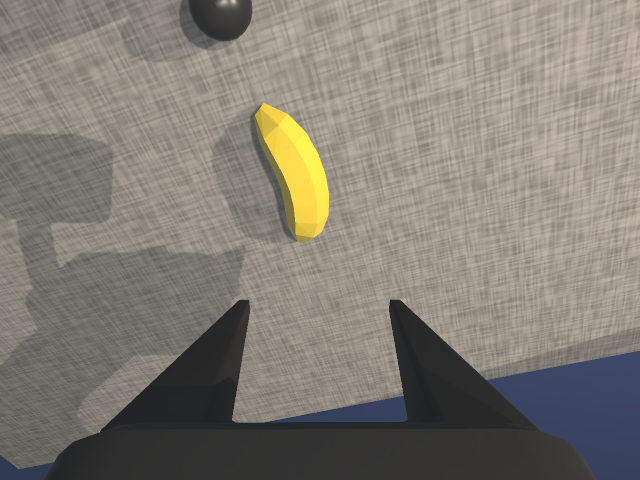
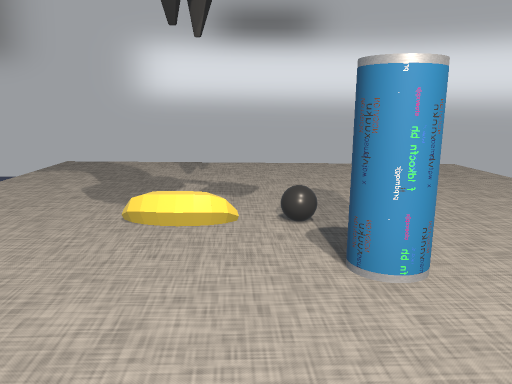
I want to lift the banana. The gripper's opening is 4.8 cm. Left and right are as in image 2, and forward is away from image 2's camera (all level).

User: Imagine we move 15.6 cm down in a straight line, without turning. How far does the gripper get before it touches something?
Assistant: About 13.6 cm
